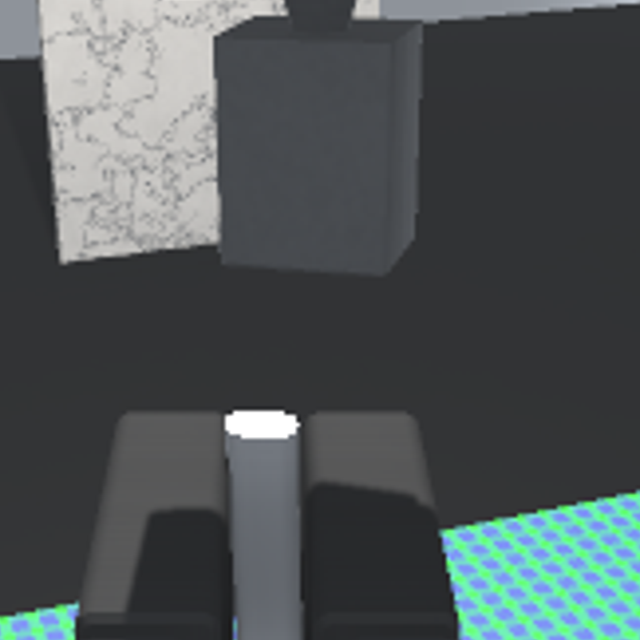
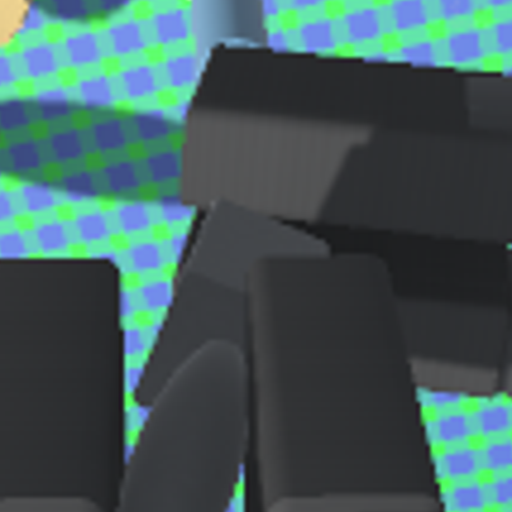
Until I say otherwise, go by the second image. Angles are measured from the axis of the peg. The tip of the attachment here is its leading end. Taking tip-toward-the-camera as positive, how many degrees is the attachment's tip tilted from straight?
-2.4 degrees

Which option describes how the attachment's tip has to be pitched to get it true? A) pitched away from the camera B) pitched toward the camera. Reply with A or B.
B

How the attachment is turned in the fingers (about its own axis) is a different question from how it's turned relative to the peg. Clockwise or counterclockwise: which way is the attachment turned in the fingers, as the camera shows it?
clockwise

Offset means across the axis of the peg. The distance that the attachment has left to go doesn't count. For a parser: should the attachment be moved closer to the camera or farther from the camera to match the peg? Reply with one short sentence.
It should be moved farther from the camera.

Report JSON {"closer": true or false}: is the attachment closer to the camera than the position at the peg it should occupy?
{"closer": true}

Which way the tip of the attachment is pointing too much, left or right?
It points too much to the right.

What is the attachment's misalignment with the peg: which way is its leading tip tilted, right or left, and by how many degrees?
Right, 9.5 degrees

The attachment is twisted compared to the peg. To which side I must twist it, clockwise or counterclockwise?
Counterclockwise

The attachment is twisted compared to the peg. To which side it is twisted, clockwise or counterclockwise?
Clockwise
